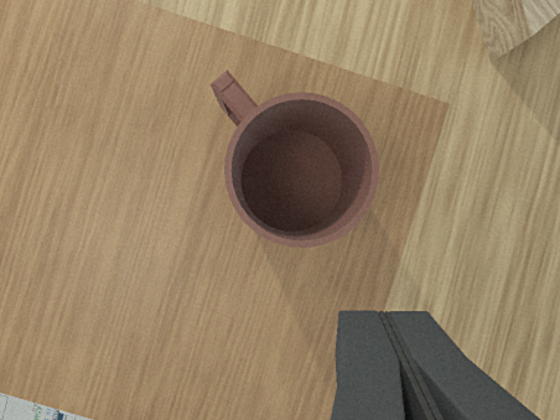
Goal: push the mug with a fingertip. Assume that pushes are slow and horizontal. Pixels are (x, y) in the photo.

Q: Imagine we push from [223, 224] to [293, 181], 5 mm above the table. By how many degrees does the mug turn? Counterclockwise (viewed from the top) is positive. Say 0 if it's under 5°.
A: 23
